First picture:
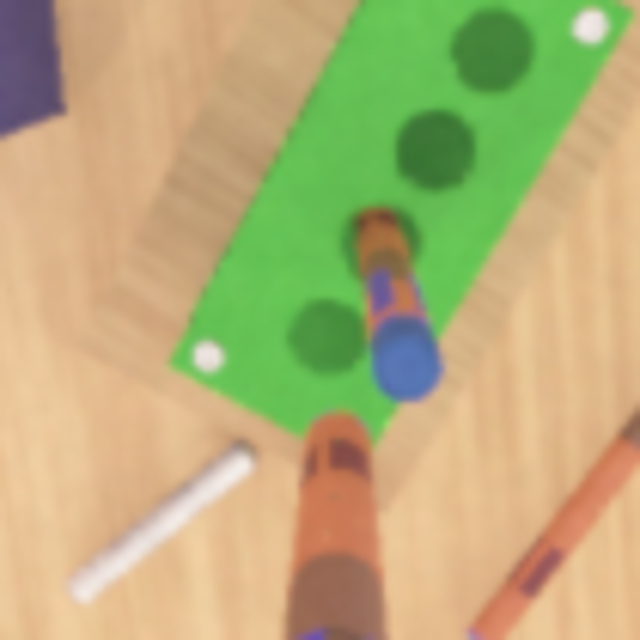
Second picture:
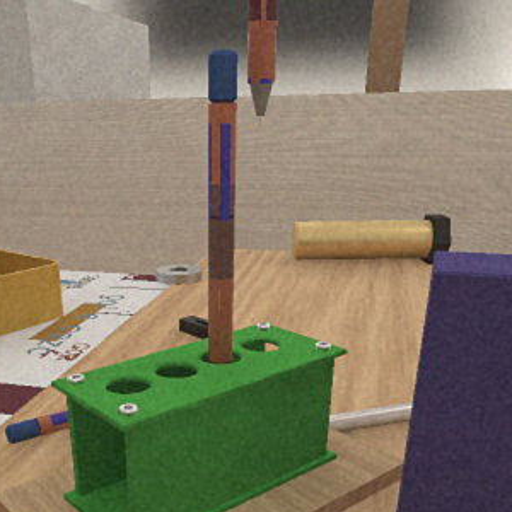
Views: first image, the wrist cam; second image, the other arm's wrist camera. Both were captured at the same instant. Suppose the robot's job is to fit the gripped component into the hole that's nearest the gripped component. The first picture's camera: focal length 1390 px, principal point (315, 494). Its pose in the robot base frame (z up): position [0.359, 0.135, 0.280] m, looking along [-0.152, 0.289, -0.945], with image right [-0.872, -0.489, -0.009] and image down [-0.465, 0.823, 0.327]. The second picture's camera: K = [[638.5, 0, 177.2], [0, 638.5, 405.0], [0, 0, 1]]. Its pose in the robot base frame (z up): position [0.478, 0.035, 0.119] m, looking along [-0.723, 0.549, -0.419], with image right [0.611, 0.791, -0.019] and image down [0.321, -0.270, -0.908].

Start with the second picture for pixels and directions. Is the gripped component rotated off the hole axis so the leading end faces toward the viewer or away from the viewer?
Away

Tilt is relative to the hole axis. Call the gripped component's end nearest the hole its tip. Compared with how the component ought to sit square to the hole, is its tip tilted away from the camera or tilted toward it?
Away from the camera

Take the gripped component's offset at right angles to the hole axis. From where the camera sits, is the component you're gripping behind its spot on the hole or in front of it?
In front

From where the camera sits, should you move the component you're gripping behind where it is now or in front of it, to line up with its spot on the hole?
Behind

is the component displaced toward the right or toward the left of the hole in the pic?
toward the left

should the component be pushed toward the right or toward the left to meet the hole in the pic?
toward the right

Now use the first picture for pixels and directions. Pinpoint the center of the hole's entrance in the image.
(328, 337)

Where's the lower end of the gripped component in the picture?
(337, 422)

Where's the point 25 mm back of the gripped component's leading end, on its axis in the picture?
(337, 472)

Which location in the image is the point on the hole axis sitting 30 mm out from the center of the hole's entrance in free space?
(328, 381)

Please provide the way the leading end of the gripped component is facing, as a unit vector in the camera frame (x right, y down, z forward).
[0.02, -0.26, 0.97]

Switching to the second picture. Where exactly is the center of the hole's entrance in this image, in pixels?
(260, 344)

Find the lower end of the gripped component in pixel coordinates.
(260, 126)

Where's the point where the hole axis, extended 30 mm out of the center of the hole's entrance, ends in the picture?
(263, 254)

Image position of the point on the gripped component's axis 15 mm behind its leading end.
(261, 67)

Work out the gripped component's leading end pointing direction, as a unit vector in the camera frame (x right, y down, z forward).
[0.04, 0.88, 0.48]

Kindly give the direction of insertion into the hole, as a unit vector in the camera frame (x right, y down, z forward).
[0.02, 0.91, 0.42]

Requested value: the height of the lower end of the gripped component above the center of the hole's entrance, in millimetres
67.1

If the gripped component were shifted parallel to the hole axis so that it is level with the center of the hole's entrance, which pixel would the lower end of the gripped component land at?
(253, 347)

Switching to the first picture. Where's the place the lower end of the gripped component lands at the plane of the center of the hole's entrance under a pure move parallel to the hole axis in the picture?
(335, 312)

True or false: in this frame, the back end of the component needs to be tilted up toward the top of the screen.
False

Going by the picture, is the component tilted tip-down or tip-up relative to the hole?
tip-down

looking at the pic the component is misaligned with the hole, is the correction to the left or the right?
to the left

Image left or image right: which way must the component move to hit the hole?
Image left
